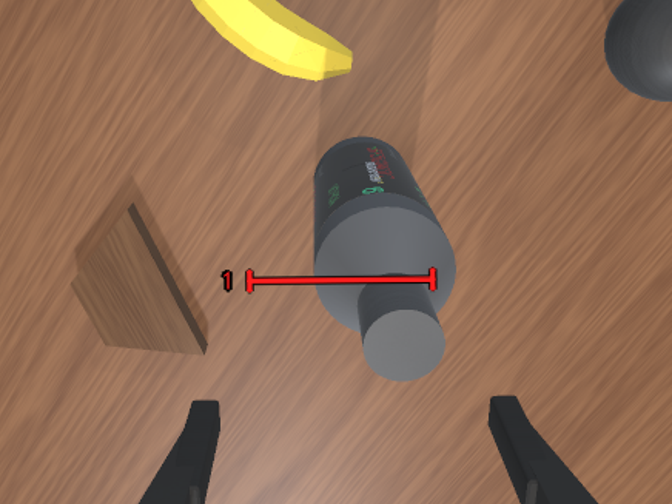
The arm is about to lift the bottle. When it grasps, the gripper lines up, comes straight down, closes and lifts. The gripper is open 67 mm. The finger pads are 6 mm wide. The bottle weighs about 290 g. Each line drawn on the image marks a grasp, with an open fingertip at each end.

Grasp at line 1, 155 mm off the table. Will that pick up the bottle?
No.
